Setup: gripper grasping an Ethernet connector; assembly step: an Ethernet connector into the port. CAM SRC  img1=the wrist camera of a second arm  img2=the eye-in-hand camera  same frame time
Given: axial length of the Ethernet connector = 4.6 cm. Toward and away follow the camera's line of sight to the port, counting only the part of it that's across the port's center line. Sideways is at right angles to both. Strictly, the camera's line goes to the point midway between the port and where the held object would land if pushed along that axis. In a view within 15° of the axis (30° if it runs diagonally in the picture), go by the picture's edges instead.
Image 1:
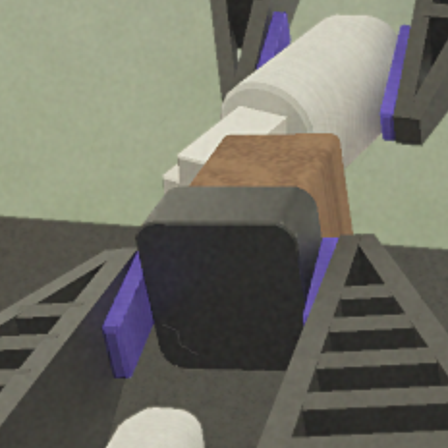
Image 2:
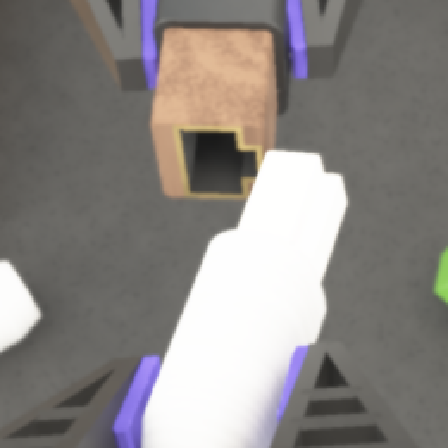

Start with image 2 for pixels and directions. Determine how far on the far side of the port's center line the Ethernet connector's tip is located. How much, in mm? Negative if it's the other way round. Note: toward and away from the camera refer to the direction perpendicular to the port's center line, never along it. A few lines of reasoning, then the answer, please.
Image 2: leading end at [302, 183], port at [212, 162]
Image 1: leading end at [203, 205], port at [289, 189]
Let g be the gap along the axis, d the offset away from image 2's camera, and s the offset to the right in image 2
s ≈ 11.5 mm
In image 2 it looks 1.1 mm out along the axis: 0.75 g + 0.66 d - 0.03 s = 1.1
In image 1 it looks -6.7 mm out along the axis: 0.53 g - 0.63 d - 0.57 s = -6.7
Solving: g = 1.0 mm, d = 1.1 mm
Answer: 1.1
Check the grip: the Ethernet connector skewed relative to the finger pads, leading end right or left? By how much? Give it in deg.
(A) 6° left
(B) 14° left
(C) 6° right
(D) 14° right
D
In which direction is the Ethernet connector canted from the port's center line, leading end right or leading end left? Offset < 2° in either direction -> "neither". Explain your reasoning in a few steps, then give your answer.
Leading end at [302, 183]
30 mm back along its center line: [233, 378]
If it were straight, that would be at [290, 384]
The difference has a component of 57.1 px left
At about 8.74 px/mm, that's 57.1 / 8.74 = 6.5 mm
Its back end leans asin(6.5 / 30) = 13° that way, so its leading end points right
Answer: Right
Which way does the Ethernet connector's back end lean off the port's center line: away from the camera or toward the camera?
Away
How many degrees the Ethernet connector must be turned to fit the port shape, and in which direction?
9° clockwise
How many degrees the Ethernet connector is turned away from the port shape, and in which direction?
9° counterclockwise
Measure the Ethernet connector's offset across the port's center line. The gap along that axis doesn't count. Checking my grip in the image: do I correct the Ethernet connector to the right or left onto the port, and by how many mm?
Left, 11.5 mm
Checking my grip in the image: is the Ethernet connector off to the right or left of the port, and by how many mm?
Right, 11.5 mm
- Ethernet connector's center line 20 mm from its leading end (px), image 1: [283, 136]
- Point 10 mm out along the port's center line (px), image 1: [311, 152]
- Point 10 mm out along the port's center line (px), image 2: [205, 225]
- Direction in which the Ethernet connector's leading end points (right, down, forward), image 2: [0.23, -0.83, 0.51]
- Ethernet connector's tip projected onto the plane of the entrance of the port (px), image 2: [302, 178]
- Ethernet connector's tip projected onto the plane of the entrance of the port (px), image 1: [200, 209]
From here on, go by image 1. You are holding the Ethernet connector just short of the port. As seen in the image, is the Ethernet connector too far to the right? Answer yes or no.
No
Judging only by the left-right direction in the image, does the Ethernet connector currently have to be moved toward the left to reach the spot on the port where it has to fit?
No
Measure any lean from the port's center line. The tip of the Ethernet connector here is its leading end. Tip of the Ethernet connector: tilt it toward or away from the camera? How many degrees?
Toward, 7°
